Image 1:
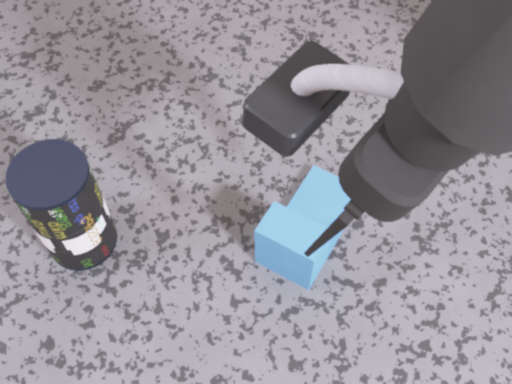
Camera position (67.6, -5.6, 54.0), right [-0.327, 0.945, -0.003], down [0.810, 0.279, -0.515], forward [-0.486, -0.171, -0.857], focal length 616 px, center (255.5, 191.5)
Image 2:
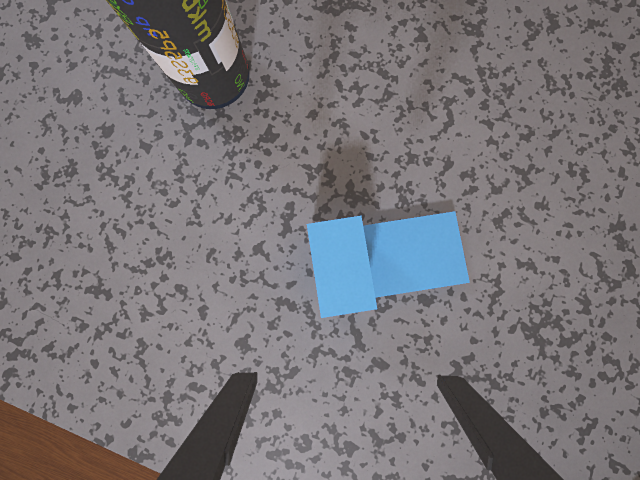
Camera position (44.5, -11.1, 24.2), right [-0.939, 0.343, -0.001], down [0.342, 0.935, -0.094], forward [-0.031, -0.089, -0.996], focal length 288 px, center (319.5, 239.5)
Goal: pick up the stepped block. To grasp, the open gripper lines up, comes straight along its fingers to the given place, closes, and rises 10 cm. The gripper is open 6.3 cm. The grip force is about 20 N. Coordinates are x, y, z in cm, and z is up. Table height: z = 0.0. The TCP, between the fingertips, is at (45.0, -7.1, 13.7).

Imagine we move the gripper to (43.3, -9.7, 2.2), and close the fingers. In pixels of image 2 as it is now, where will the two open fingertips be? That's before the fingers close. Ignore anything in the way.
(300, 278) and (383, 280)

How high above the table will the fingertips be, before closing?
2.2 cm

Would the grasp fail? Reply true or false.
false

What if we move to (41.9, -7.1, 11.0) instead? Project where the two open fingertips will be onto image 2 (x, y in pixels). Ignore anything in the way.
(336, 329) and (477, 332)

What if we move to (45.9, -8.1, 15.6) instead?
(202, 382) and (423, 385)

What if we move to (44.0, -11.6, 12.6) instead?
(251, 248) and (407, 251)

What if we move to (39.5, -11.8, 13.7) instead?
(355, 200) and (525, 203)
